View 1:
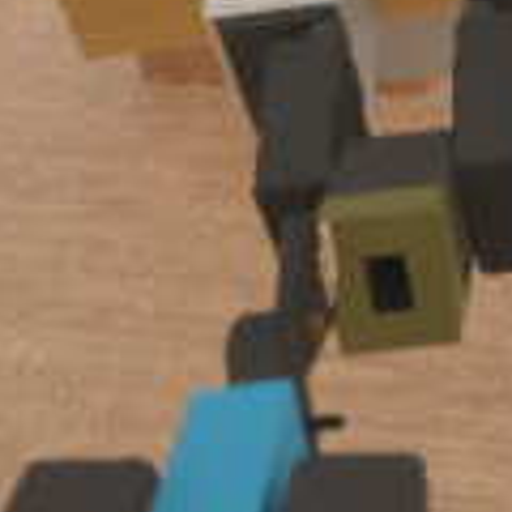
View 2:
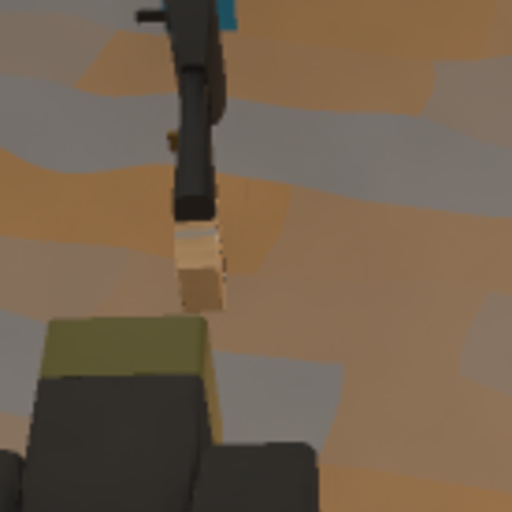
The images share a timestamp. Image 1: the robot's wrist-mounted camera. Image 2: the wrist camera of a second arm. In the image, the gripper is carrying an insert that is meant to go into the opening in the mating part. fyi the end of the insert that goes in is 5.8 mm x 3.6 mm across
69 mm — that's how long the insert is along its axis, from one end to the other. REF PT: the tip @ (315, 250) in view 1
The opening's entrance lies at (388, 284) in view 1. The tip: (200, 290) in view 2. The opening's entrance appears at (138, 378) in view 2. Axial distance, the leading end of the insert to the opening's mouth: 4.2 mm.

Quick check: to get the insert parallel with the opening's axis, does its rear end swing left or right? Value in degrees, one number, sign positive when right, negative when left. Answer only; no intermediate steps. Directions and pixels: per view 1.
-2
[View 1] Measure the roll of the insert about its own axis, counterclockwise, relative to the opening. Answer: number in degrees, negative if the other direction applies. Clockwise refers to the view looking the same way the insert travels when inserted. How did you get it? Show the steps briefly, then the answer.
Across its tip, its midline runs from (297, 252) to (332, 248)
Matched to the opening, that would run from (297, 253) to (332, 248)
So it's rolled about 1° clockwise
Answer: -1
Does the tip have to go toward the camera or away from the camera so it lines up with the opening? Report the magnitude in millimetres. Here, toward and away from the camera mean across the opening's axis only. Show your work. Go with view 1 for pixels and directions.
View 1: tip at (315, 250), opening at (388, 284)
View 2: tip at (200, 290), opening at (138, 378)
Let g be the gap along the axis, d the offset away from view 1's camera, and s the offset to the right in view 1
s ≈ -8.1 mm
In view 1 it looks -1.4 mm out along the axis: 0.44 g + 0.9 d + 0.05 s = -1.4
In view 2 it looks 8.1 mm out along the axis: 0.75 g - 0.52 d - 0.41 s = 8.1
Solving: g = 4.2 mm, d = -3.2 mm
Answer: away, 3.2 mm
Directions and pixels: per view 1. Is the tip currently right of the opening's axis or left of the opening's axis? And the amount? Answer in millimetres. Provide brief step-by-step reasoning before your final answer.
Tip at (315, 250), opening at (388, 284)
Gap along the axis ≈ 4.2 mm
Pushed straight in, it lands at (321, 233)
Its miss has a component of 79.2 px left
Scale that way ≈ 9.72 px/mm
Offset = 79.2 / 9.72 = 8.1 mm
Answer: left, 8.1 mm
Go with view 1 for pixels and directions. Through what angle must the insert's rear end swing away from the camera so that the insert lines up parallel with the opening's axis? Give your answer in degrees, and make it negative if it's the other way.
4
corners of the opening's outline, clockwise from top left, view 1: (362, 258), (403, 253), (414, 309), (374, 314)
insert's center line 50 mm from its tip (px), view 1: (251, 499)
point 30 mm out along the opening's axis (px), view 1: (351, 429)
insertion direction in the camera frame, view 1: [0.04, -0.50, 0.86]
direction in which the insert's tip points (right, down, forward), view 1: [-0.02, -0.46, 0.89]
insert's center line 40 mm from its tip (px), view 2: (194, 6)
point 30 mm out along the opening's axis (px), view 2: (162, 156)
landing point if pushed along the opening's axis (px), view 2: (197, 325)
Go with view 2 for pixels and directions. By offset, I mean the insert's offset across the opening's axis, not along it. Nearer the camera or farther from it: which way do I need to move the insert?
Farther from it.
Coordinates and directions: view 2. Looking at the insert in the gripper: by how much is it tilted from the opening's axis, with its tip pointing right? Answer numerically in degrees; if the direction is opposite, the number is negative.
4
